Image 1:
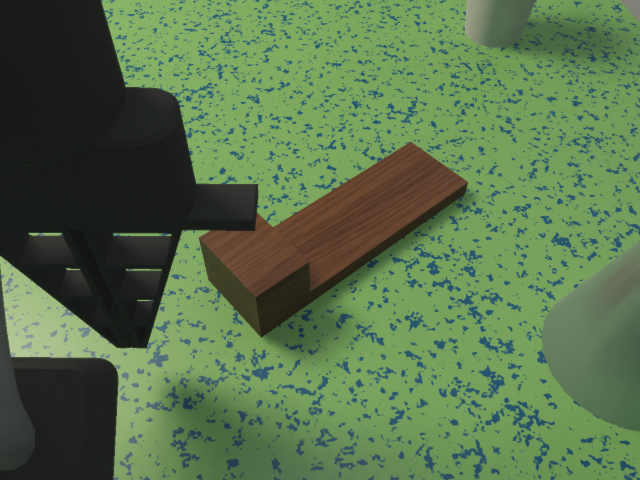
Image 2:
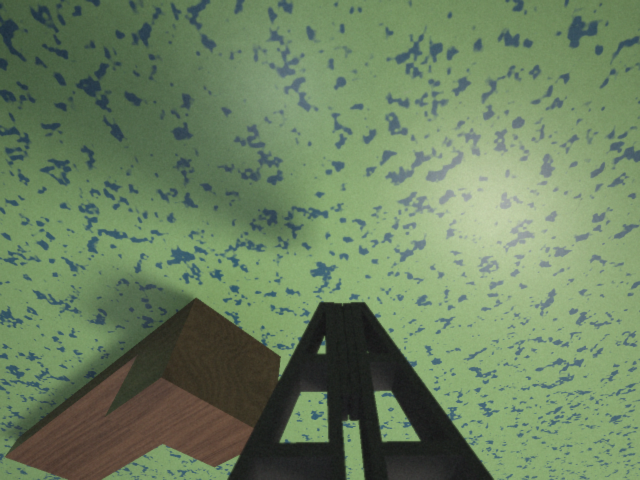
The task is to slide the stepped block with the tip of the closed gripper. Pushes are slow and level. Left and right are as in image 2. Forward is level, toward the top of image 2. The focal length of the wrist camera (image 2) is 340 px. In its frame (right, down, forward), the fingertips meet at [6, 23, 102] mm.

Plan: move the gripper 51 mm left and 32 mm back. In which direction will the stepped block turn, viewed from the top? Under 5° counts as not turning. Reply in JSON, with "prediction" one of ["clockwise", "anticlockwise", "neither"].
{"prediction": "neither"}

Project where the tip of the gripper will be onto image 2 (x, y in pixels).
[191, 383]

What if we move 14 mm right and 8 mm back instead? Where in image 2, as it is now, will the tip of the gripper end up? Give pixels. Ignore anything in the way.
[386, 334]

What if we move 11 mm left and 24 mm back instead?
[306, 366]
